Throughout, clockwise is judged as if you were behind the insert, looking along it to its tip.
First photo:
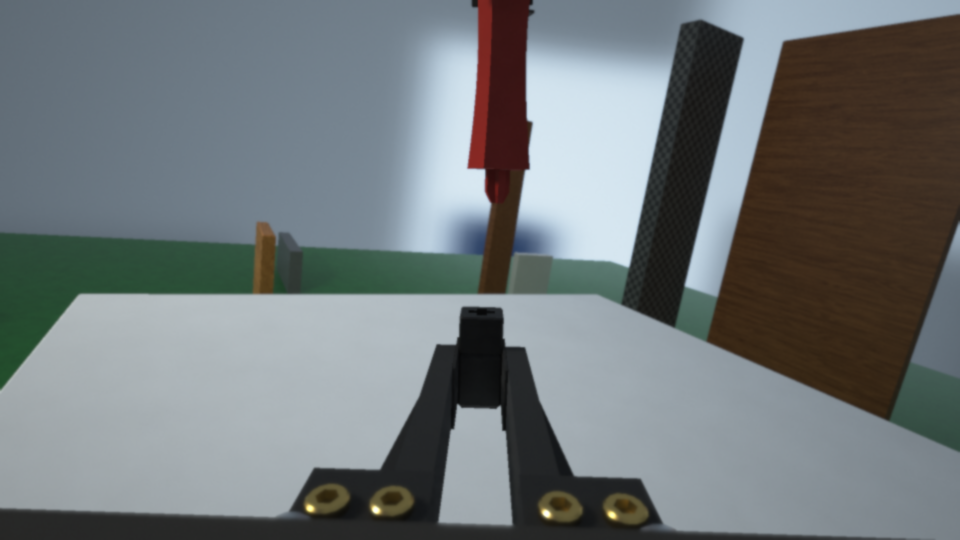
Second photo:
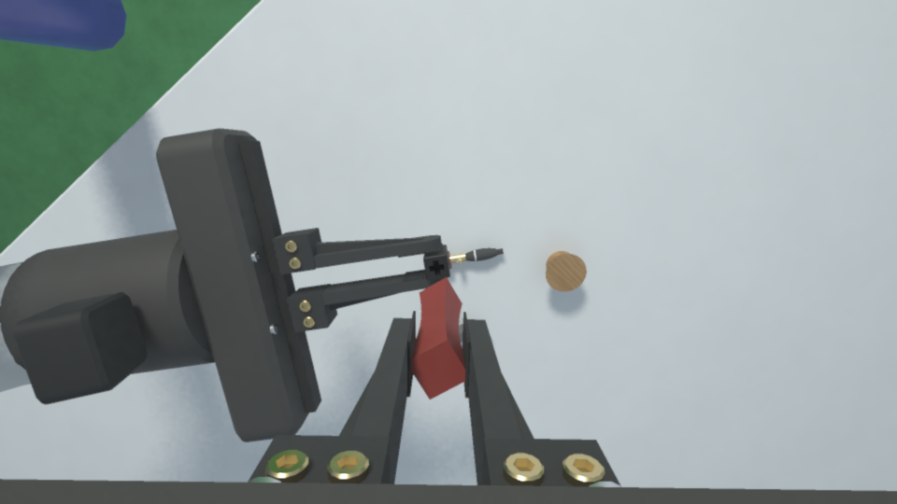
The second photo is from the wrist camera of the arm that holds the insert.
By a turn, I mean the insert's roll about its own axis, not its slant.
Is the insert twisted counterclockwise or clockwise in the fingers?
counterclockwise

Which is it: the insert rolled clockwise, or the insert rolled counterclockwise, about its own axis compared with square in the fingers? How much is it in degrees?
counterclockwise, 31 degrees
